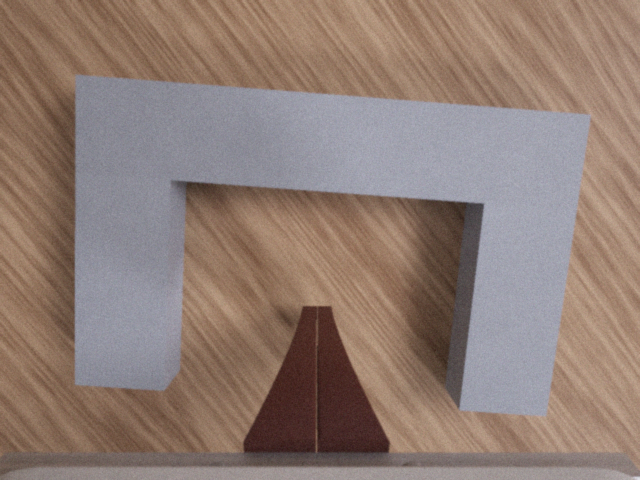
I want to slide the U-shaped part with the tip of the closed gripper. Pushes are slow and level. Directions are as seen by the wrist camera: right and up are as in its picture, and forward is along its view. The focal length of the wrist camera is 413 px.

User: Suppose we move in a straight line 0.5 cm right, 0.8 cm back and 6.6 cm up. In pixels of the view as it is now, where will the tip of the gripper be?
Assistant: (334, 120)

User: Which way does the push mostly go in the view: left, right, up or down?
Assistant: up

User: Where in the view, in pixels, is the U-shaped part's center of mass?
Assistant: (325, 216)

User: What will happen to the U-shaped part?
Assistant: It slides along with almost no turn.

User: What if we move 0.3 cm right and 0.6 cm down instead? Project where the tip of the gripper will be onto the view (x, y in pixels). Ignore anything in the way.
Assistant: (327, 343)

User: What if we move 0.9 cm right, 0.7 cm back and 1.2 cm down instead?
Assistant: (344, 369)

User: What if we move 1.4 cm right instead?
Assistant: (358, 326)

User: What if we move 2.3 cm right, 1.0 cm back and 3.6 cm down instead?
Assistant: (392, 449)
